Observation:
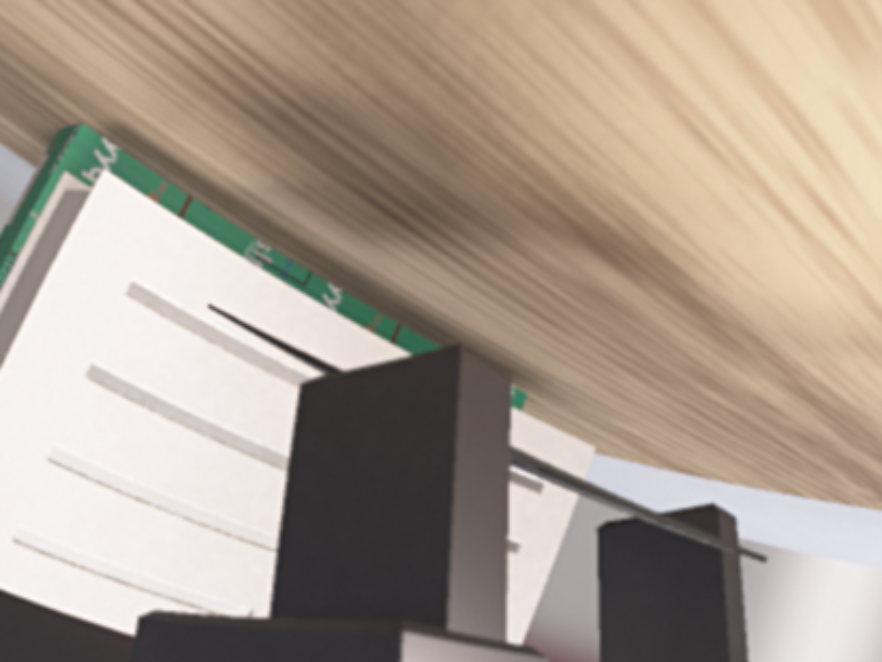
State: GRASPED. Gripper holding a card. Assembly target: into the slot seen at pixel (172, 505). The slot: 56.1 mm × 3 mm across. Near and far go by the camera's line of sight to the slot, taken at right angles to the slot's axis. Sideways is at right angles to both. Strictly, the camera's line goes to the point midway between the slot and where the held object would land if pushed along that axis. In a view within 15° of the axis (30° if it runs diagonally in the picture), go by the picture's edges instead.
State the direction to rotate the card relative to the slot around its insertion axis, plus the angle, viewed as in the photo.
counterclockwise, 2°
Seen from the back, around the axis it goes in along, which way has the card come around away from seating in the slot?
Clockwise
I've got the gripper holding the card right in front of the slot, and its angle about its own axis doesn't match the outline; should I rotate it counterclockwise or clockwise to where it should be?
Rotate it 2° counterclockwise.
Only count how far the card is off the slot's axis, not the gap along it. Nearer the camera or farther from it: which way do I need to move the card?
Nearer the camera.
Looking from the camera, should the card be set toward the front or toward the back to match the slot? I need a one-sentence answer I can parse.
It should be set toward the front.
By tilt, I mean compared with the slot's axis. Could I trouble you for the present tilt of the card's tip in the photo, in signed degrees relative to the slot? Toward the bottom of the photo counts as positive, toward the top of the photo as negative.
-5°
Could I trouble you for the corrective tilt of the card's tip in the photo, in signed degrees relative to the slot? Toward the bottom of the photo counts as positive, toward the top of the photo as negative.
+5°
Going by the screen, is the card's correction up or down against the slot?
The correction is down on the screen.
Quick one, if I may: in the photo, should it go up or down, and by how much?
Down, 39 mm
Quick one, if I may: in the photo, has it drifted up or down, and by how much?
Up, 39 mm
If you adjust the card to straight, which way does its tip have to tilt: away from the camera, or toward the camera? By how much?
Toward the camera, 3 degrees
